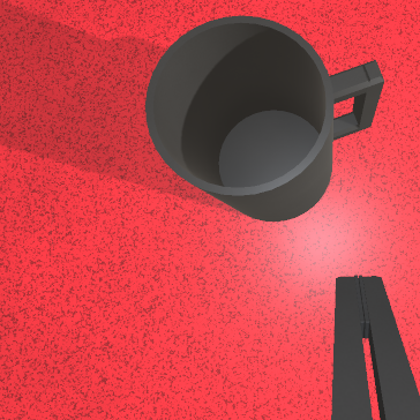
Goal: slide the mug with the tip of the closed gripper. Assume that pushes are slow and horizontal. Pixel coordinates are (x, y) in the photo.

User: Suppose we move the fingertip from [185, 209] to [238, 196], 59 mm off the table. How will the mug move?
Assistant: It slides, and turns counterclockwise by about 15° (seen from above).
